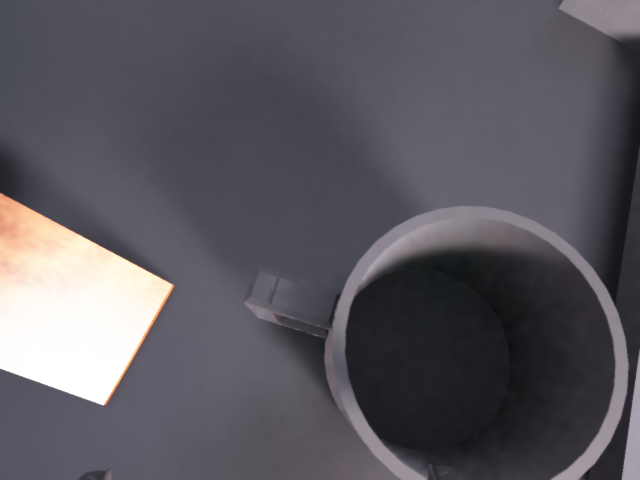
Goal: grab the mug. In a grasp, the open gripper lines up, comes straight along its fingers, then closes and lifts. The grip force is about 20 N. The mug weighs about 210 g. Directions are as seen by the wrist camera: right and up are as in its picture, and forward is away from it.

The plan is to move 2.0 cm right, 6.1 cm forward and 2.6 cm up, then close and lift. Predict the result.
It's held firmly, and lifts cleanly.

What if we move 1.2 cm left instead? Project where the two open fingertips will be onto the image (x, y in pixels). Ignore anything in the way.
(59, 478) and (376, 474)
